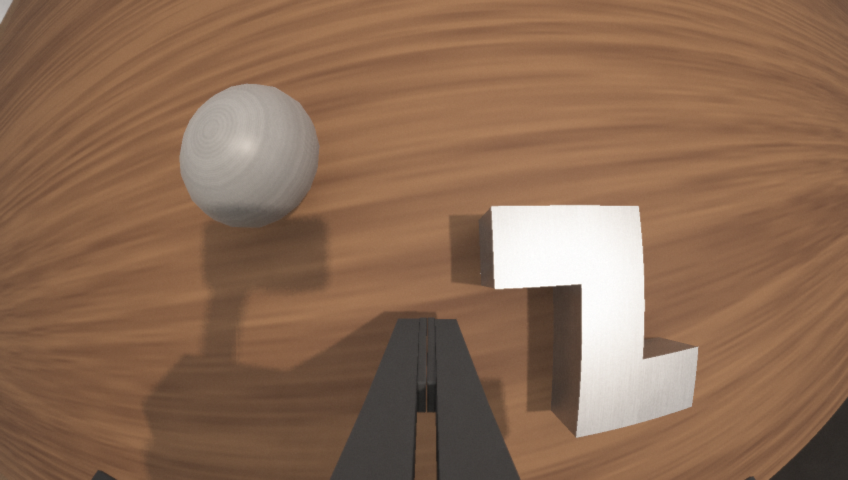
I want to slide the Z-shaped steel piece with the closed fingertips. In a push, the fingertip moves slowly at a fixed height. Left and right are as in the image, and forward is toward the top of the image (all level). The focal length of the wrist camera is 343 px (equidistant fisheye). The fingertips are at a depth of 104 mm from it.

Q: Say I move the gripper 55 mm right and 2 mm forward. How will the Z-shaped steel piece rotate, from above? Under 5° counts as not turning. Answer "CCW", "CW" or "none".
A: none

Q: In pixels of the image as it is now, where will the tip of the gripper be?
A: (591, 317)

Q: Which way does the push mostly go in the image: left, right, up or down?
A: right

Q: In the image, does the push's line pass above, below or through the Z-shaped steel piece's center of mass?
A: Through it
